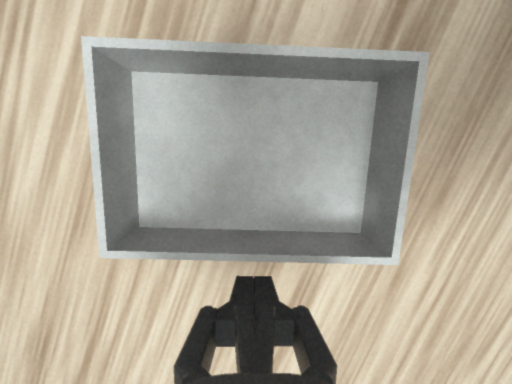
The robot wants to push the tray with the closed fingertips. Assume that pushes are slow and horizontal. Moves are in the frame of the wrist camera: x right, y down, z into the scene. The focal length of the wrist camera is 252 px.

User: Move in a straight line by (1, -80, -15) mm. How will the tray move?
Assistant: It slides along with almost no turn.

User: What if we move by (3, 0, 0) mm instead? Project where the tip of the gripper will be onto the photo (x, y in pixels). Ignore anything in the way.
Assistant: (259, 286)

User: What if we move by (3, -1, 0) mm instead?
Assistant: (259, 283)

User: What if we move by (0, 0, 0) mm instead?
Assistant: (253, 286)

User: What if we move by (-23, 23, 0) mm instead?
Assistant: (212, 326)
